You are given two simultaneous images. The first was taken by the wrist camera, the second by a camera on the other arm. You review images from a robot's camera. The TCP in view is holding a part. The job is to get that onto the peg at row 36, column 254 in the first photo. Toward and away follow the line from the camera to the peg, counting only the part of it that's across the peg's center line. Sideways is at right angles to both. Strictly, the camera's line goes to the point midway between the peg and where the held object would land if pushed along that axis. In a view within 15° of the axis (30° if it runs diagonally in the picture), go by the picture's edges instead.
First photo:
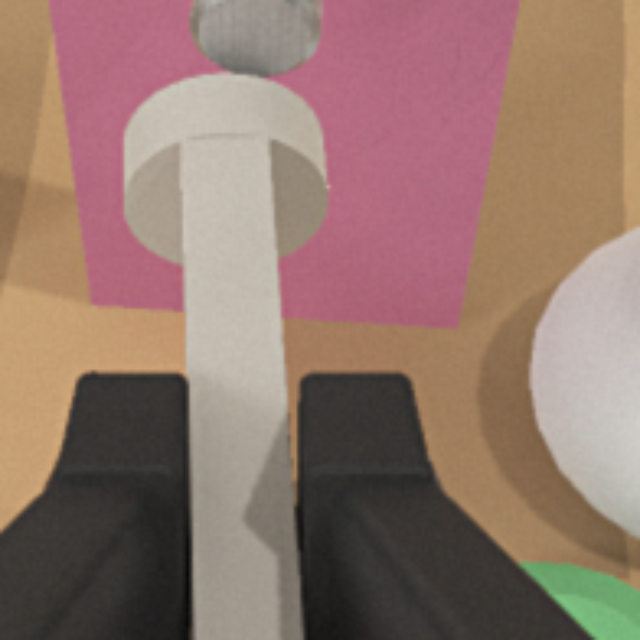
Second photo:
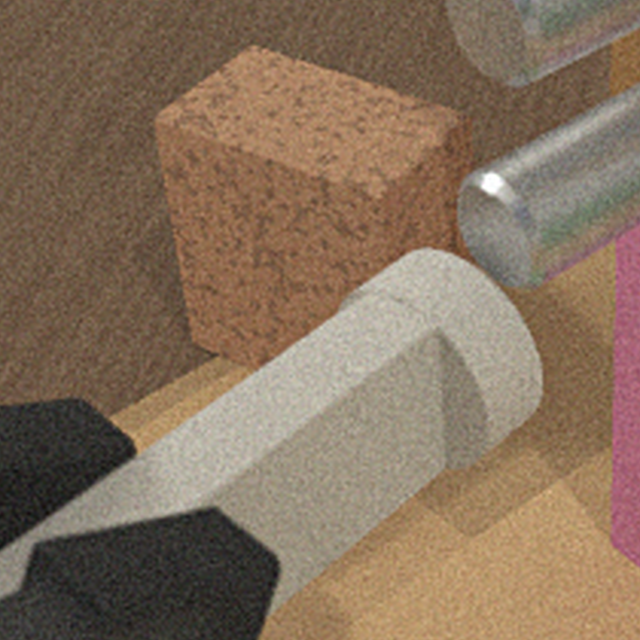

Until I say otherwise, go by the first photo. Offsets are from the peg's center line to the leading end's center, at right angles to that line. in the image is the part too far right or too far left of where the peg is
too far left

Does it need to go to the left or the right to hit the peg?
right

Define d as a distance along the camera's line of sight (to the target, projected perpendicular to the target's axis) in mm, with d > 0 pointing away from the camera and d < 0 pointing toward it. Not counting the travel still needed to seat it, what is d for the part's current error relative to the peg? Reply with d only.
14

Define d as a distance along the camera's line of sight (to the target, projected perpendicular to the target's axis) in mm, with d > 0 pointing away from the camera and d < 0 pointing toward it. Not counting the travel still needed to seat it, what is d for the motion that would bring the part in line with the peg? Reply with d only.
-14

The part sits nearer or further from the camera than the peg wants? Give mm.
Further, 14 mm.

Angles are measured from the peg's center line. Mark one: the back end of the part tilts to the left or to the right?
right

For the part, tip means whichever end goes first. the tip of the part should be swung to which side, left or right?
right

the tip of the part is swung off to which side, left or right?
left
